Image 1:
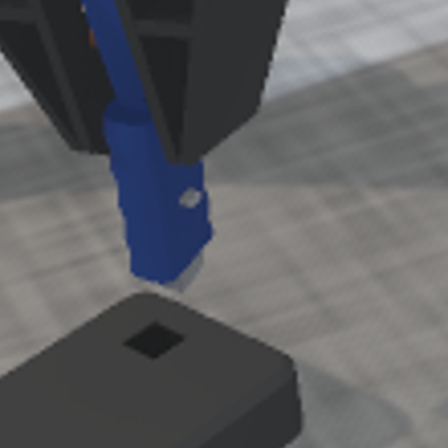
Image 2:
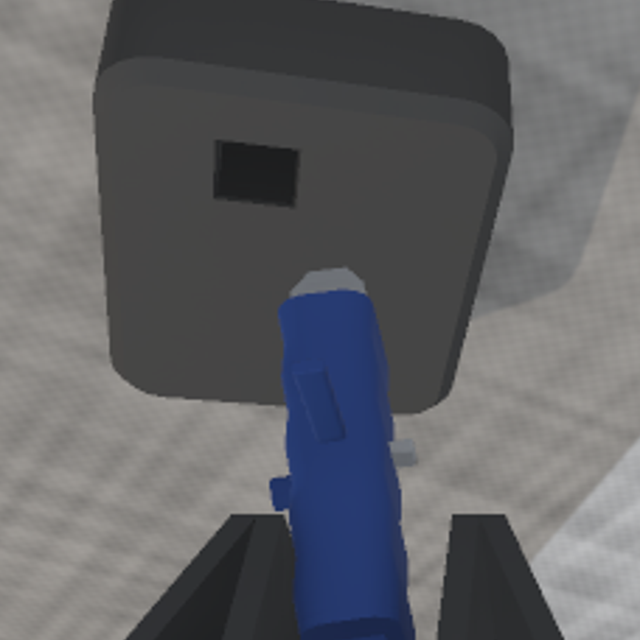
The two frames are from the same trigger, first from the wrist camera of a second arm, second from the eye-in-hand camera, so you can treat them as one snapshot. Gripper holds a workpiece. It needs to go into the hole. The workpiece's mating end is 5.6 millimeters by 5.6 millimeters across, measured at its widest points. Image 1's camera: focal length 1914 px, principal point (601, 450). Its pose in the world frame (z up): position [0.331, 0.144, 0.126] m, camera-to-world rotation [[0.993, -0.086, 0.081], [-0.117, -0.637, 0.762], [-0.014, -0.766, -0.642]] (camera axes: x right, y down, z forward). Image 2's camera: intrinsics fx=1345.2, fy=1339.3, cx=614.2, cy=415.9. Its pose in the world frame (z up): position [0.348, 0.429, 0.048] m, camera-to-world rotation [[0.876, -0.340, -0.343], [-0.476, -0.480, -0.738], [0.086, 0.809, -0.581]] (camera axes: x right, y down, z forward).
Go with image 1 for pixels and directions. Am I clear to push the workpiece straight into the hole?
Not yet. Tilt the workpiece's rear end 7° further from the camera, pivoting on its tip. Turn it 14° clockwise, as seen from its rear end. Shift the workpiece 4.7 mm to the left and 4.5 mm further from the camera. Then slide it straight in.
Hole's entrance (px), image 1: (155, 339)
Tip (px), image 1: (178, 284)
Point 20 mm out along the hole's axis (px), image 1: (131, 221)
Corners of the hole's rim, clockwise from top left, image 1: (123, 343), (155, 321), (186, 336), (154, 358)
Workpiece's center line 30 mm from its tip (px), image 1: (147, 105)
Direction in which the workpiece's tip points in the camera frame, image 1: [-0.03, 0.69, 0.73]
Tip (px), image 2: (330, 280)
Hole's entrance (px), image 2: (256, 174)
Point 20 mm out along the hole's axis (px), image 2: (238, 362)
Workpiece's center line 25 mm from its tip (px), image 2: (353, 567)
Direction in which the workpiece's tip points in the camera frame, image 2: [-0.17, -0.85, 0.50]
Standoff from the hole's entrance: 11.7 mm
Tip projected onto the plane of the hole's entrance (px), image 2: (336, 176)
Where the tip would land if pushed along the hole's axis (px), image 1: (191, 352)
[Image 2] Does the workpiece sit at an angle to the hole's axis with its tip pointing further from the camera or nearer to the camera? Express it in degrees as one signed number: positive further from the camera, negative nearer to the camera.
-4
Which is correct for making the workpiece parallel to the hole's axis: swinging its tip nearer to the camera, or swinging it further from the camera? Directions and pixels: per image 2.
Further
